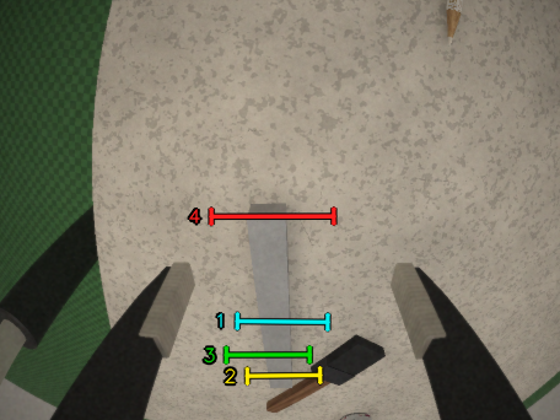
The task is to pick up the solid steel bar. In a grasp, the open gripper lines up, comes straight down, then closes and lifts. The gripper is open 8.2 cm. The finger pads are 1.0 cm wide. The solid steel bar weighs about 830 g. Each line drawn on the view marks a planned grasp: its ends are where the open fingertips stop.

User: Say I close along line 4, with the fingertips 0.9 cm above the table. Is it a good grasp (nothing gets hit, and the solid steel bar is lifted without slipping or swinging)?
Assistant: No.
